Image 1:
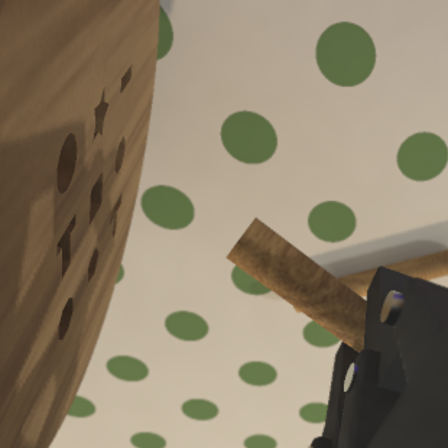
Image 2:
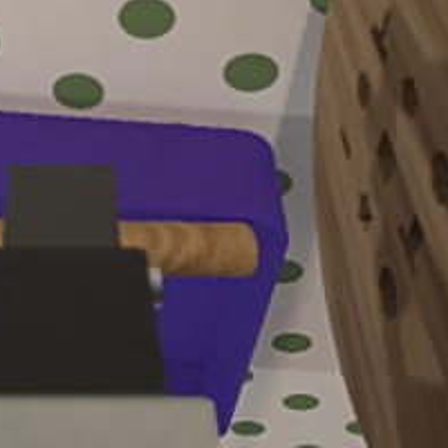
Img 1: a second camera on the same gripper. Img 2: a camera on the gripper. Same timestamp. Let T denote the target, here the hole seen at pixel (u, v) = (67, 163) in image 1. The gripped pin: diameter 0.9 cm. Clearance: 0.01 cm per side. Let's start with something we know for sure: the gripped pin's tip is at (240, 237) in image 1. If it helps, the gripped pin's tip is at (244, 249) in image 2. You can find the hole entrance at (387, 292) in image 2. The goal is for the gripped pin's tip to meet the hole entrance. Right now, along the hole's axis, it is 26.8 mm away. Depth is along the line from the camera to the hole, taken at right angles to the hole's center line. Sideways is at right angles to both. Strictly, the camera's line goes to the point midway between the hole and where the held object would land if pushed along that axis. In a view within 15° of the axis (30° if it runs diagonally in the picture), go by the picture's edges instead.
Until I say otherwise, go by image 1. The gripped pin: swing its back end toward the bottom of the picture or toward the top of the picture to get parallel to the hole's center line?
Up
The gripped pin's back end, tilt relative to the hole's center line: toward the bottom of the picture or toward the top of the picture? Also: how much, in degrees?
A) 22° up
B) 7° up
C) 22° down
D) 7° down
C
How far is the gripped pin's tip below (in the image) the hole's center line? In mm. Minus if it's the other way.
3.6
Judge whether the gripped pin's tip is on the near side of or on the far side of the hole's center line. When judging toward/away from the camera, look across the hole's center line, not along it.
Far side
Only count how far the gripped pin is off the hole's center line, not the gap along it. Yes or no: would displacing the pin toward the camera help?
Yes
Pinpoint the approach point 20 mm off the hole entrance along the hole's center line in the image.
(204, 204)
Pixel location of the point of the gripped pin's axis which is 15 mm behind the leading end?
(309, 288)
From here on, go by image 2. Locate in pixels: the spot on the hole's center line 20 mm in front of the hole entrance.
(277, 283)
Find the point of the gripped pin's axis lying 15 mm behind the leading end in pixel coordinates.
(171, 249)
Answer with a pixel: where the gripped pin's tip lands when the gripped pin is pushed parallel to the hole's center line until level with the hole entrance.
(392, 261)
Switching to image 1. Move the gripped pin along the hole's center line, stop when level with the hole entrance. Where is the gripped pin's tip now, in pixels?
(72, 189)
